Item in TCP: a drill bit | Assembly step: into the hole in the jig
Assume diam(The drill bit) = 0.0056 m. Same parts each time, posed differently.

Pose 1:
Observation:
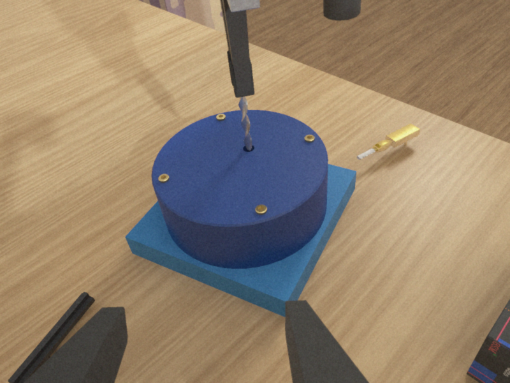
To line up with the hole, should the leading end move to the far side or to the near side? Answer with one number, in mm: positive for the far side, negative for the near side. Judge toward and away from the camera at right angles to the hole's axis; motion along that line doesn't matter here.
0.0
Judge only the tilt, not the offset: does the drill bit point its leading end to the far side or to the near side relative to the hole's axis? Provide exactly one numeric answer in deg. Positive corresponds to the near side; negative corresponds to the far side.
0
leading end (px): (248, 148)
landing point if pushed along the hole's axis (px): (248, 148)

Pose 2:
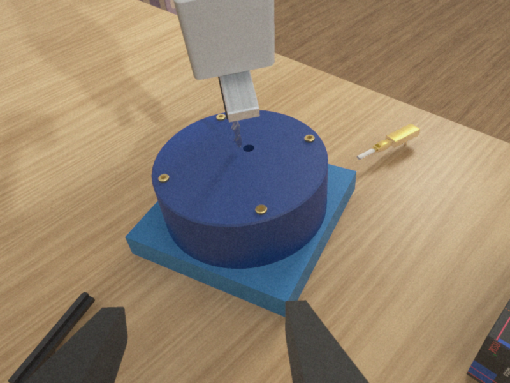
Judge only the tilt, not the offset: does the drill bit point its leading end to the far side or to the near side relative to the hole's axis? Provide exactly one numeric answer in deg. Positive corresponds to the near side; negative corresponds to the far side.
-22
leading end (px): (238, 144)
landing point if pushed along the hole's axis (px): (238, 149)

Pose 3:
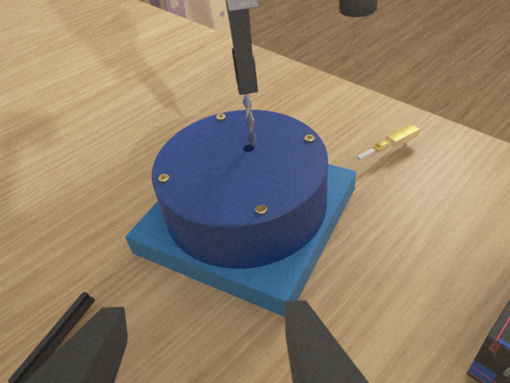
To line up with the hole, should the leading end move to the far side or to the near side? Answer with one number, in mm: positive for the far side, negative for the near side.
-2.7
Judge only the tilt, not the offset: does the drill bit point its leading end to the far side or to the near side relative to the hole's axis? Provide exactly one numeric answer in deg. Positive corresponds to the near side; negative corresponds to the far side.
0
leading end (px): (252, 144)
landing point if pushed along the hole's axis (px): (252, 145)

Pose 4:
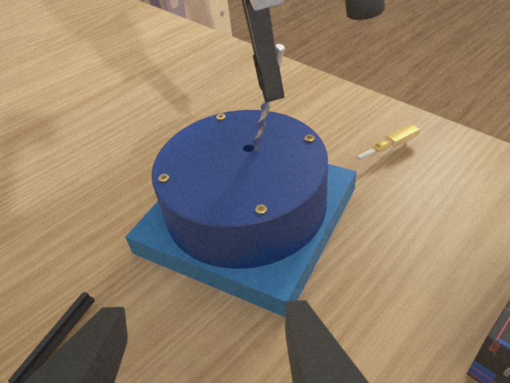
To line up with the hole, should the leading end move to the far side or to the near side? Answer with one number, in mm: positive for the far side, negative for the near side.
2.6
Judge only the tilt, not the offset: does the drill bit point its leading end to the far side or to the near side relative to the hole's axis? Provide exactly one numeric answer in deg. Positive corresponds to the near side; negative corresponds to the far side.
-5
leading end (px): (255, 147)
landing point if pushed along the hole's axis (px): (255, 149)

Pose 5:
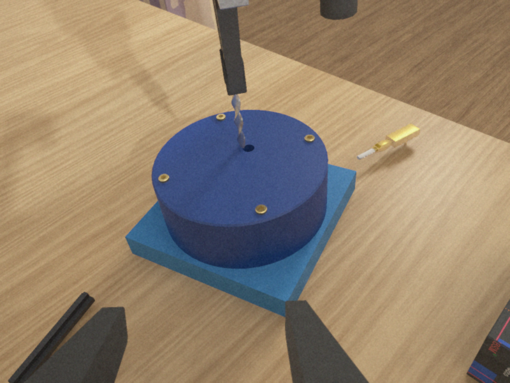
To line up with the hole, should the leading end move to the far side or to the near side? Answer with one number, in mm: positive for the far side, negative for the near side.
-2.1
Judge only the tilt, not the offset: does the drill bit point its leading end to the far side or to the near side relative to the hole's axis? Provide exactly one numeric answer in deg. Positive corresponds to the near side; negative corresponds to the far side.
0
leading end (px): (241, 145)
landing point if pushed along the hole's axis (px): (242, 147)

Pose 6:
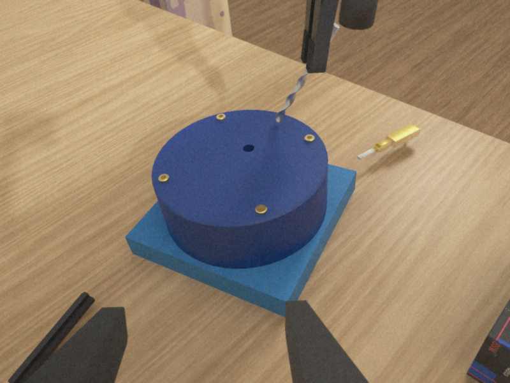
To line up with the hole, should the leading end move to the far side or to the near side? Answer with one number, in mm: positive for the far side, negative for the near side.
-23.8
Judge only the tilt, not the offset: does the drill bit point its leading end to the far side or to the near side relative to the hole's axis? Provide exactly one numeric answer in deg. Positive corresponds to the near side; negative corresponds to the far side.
3
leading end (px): (277, 120)
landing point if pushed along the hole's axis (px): (277, 123)
